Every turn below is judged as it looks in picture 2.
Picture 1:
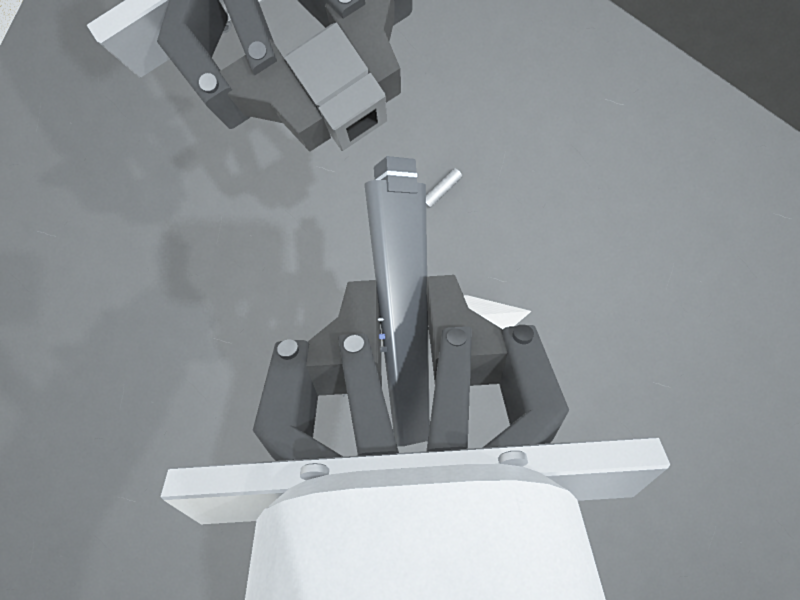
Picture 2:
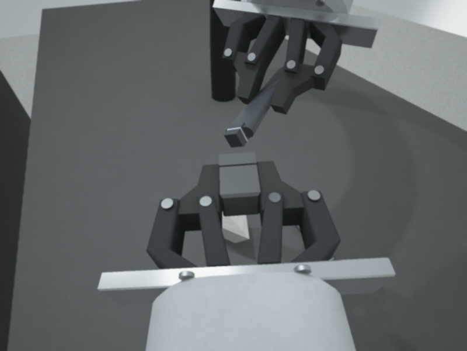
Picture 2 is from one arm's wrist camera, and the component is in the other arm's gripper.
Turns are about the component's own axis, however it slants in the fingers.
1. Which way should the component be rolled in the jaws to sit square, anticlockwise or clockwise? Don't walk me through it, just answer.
Clockwise
